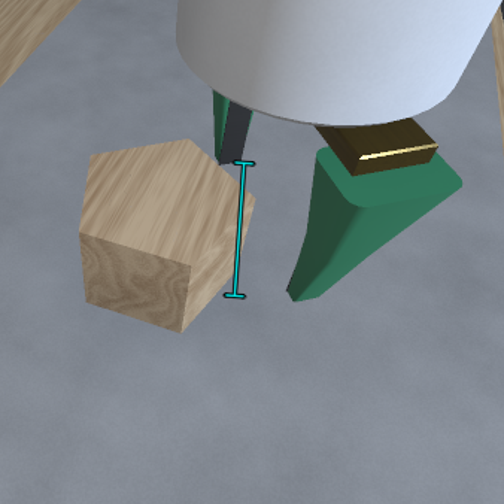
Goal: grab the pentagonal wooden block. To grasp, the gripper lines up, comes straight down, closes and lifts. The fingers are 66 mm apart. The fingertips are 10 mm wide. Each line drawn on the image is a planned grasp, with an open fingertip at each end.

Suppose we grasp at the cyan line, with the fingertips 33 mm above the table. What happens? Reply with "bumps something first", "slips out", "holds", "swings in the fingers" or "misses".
slips out
